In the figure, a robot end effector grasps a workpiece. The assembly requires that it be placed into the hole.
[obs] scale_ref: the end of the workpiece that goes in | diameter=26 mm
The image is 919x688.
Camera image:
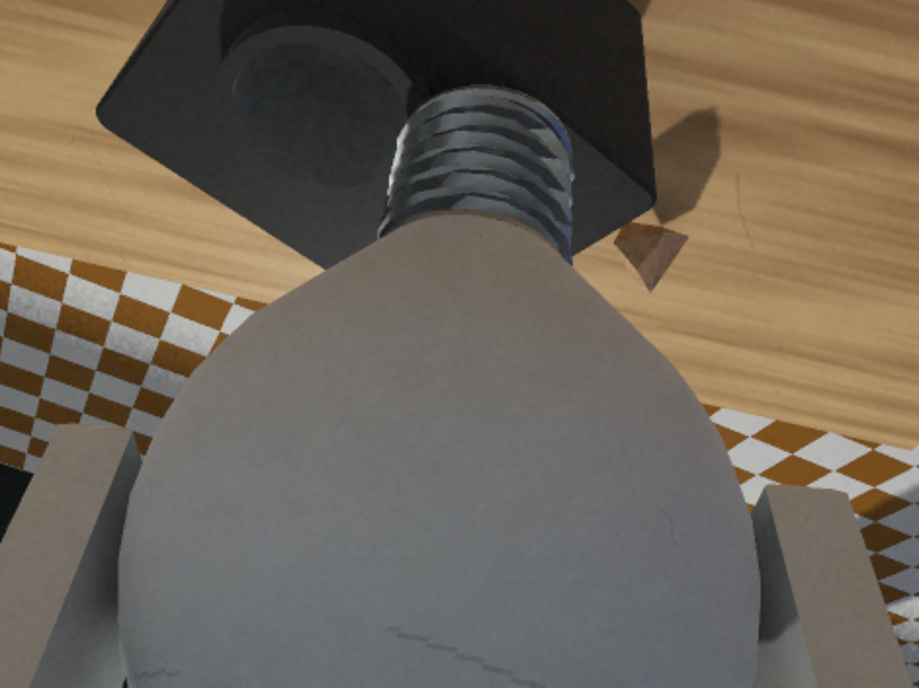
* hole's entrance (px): (319, 120)
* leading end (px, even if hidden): (485, 150)
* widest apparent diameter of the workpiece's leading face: 161 px
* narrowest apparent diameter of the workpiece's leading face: 120 px
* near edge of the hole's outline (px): (330, 45)
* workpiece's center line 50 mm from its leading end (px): (446, 459)
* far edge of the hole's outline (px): (310, 184)
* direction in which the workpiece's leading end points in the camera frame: [0.15, -0.72, 0.68]

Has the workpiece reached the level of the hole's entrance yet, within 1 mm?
yes
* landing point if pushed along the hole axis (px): (485, 148)

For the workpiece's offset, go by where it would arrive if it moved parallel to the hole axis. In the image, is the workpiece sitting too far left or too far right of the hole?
Right

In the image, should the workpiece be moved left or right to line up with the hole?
Left

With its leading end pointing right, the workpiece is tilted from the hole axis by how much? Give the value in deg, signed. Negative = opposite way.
-0.4

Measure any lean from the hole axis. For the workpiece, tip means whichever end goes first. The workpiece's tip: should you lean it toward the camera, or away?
away

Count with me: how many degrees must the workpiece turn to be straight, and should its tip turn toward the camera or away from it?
1.8 degrees, away from the camera.
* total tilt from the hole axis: 1.8°
